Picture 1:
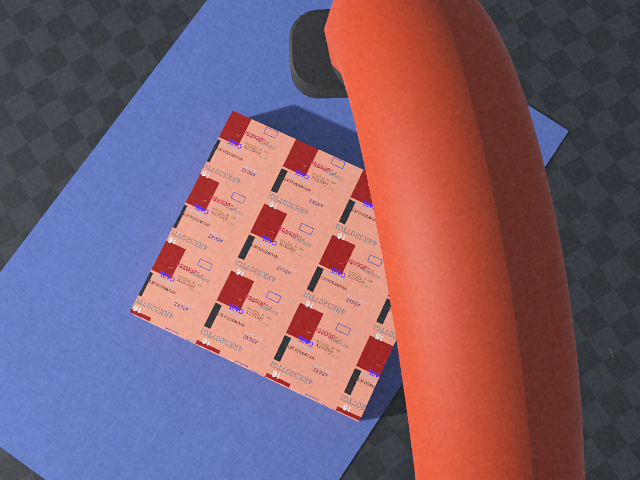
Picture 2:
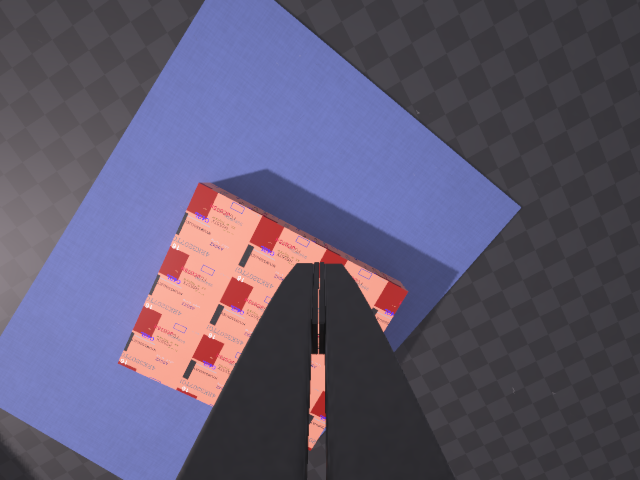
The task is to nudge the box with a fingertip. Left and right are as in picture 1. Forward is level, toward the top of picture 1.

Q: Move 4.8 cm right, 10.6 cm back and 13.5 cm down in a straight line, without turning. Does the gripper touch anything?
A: No.
